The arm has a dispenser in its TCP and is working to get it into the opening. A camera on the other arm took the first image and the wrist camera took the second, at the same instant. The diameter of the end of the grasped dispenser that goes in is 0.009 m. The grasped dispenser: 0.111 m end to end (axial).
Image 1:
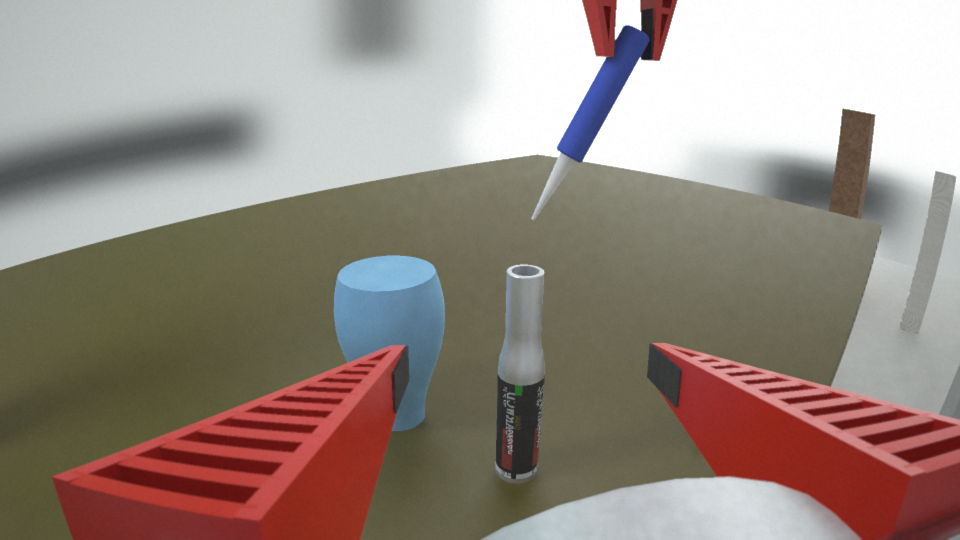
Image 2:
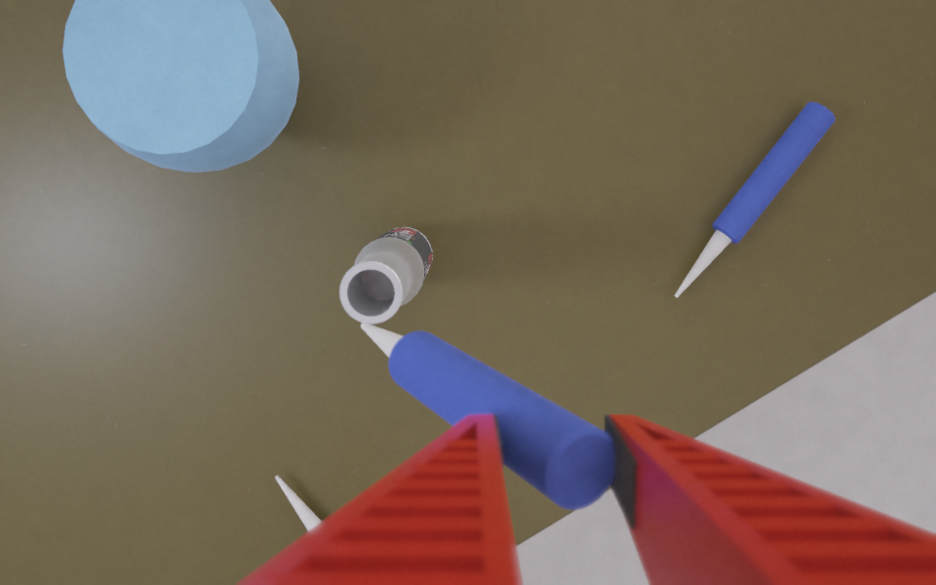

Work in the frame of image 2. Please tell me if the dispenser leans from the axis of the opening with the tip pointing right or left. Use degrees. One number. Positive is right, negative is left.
-27
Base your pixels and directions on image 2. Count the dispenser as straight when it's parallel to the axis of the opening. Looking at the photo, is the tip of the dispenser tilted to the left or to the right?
To the left.
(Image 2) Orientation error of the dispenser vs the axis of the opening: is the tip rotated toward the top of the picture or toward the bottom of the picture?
Up
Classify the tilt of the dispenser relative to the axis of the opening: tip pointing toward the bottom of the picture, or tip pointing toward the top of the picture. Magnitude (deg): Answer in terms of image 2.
4° up
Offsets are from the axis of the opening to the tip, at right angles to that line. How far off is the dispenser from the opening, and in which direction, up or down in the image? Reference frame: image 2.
5 mm down
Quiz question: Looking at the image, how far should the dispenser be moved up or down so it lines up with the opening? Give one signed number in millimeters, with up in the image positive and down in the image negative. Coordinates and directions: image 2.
+5 mm
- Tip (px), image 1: [532, 219]
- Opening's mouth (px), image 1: [525, 270]
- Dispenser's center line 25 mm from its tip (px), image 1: [556, 177]
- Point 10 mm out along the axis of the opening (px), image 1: [526, 253]
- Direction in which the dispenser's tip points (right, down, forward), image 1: [-0.46, 0.84, 0.30]
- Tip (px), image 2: [363, 325]
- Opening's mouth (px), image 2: [370, 293]
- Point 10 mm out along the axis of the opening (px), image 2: [367, 297]
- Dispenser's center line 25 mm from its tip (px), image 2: [396, 347]
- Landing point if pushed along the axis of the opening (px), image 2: [375, 309]
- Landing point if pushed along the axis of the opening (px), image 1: [530, 274]
